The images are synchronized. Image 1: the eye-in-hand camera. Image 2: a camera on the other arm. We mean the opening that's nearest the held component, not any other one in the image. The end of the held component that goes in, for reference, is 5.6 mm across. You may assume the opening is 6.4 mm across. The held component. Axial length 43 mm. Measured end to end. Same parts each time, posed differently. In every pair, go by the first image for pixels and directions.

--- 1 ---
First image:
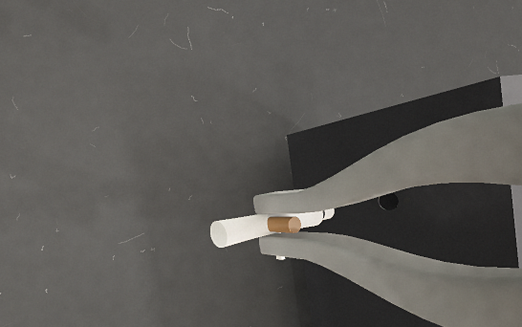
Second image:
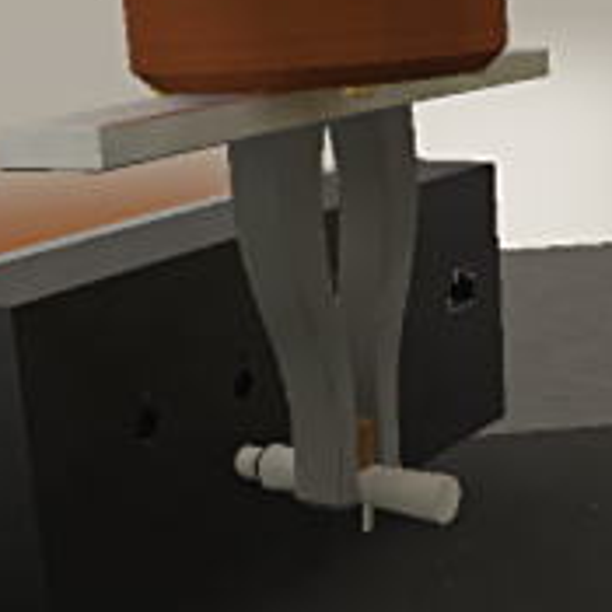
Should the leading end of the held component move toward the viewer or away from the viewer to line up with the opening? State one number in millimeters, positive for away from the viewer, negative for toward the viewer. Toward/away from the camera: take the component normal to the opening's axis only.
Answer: -3
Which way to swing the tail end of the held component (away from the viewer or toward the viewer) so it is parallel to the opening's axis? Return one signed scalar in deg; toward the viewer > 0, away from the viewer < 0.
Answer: 0.0
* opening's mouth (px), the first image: [388, 201]
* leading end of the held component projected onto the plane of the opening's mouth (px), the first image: [378, 199]

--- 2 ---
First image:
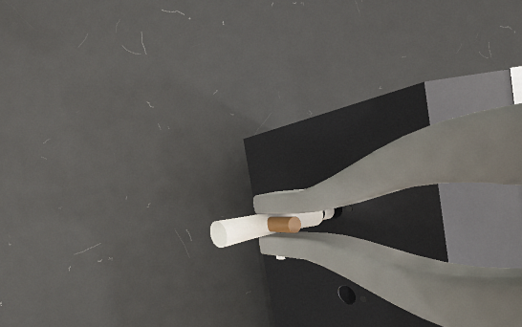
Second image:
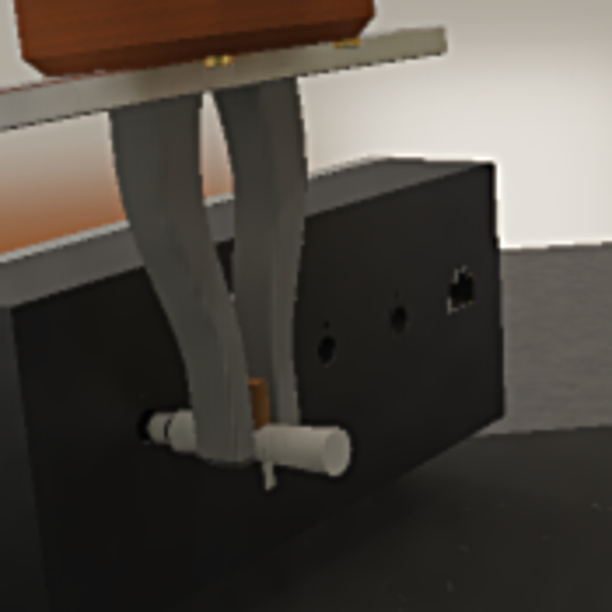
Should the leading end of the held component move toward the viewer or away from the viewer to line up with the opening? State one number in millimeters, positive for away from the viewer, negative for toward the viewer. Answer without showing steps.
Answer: 0
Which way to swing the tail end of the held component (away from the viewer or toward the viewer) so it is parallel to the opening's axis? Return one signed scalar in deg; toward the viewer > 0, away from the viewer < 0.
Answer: -3.0
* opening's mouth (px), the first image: [333, 208]
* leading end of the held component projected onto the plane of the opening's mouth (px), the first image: [333, 208]

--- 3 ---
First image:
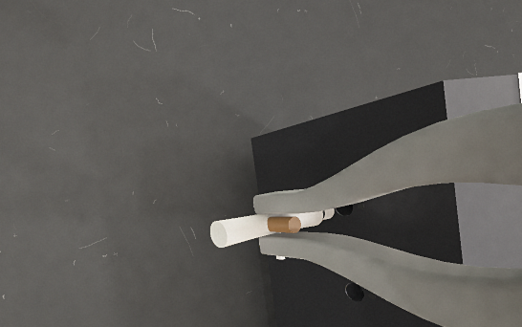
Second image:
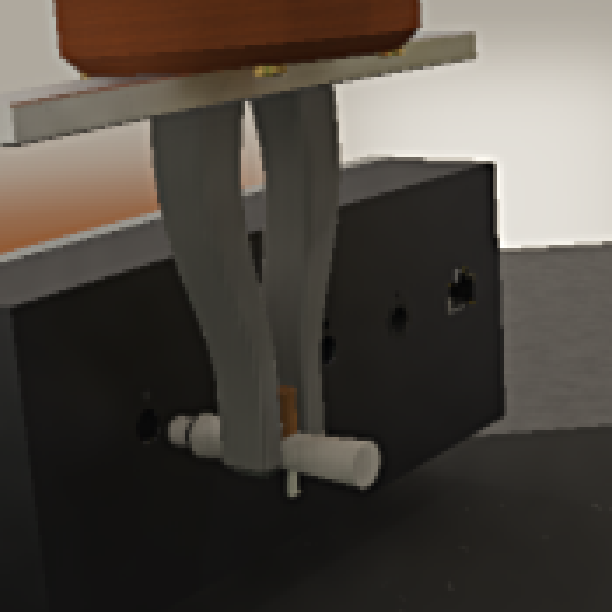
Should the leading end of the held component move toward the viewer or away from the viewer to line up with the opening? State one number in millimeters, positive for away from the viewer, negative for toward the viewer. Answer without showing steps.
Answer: 0
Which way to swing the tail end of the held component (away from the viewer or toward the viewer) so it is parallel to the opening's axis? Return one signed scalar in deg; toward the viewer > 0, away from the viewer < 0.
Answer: 0.0
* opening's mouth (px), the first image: [343, 206]
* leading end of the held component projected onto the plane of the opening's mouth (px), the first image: [343, 206]

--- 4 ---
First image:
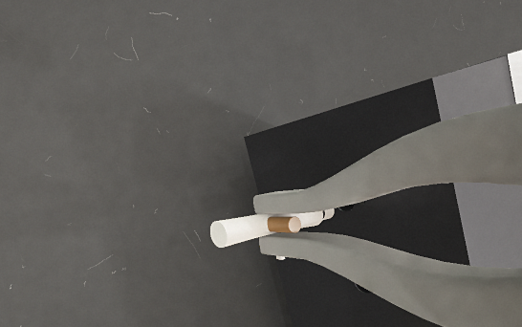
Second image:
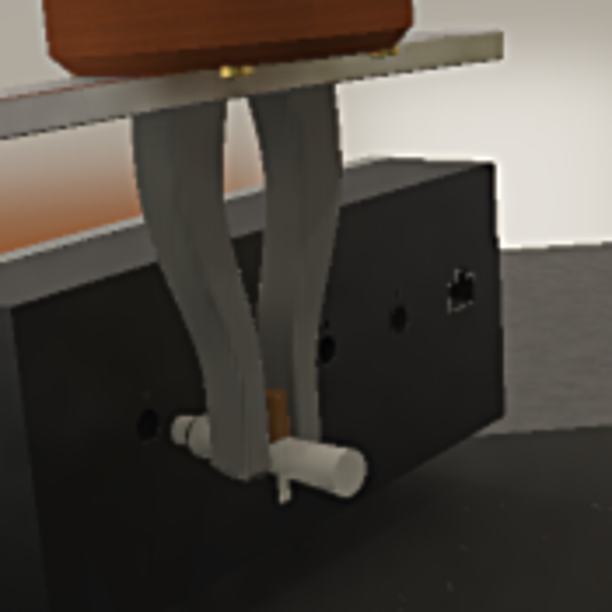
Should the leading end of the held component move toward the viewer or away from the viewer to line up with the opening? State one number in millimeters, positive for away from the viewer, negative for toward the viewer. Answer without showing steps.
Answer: 0
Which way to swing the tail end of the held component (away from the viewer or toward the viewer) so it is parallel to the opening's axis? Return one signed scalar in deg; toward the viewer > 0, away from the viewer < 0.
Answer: -2.7
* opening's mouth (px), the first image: [344, 202]
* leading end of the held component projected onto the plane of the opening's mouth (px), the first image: [345, 202]
